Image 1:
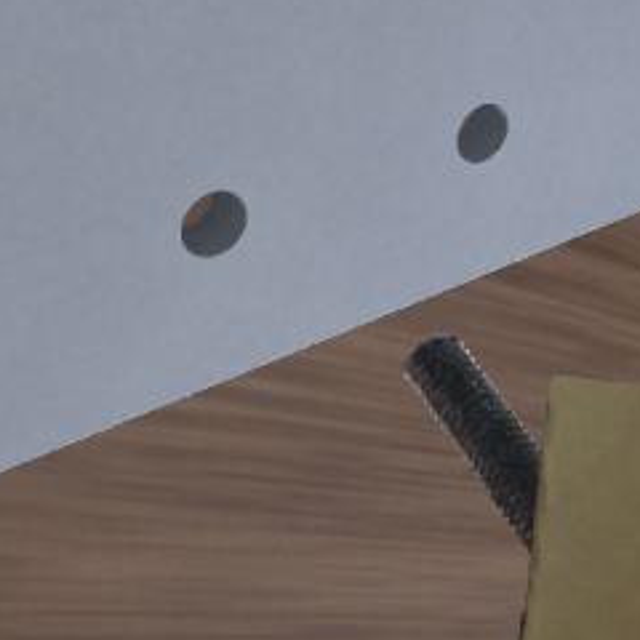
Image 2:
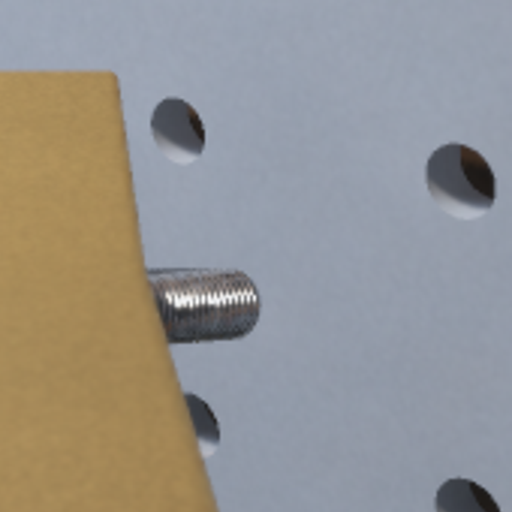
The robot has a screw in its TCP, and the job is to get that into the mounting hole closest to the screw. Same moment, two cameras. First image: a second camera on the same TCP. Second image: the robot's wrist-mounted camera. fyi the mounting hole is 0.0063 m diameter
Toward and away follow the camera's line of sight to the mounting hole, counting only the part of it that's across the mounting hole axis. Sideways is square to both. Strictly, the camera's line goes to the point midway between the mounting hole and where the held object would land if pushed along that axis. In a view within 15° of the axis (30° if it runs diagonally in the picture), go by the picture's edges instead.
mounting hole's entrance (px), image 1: x=214, y=224
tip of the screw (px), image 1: x=429, y=354
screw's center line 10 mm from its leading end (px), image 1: x=501, y=453
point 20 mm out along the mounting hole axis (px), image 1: x=342, y=331
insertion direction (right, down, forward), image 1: [-0.66, -0.43, 0.62]
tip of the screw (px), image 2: x=232, y=303
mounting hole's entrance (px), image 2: x=460, y=181
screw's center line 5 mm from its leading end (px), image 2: x=193, y=305
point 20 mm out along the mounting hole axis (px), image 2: x=324, y=253
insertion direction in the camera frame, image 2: [0.68, -0.15, 0.72]
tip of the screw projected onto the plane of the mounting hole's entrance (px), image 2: x=435, y=195
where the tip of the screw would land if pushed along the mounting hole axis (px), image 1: x=237, y=200

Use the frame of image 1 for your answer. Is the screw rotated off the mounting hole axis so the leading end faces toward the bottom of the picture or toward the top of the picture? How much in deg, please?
up, 13 deg

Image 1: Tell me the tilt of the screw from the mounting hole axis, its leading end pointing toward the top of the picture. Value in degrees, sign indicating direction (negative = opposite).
13

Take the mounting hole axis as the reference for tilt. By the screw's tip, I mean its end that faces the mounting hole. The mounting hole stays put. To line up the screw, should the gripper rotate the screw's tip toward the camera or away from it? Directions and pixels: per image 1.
Rotate the tip 12° away from the camera.

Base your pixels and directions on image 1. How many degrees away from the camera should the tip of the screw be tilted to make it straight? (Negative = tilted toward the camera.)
12°

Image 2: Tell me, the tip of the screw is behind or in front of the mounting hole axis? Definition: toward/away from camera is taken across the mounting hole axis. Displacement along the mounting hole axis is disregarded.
behind

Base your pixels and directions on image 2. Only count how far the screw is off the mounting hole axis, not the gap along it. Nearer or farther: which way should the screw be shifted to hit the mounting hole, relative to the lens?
Nearer
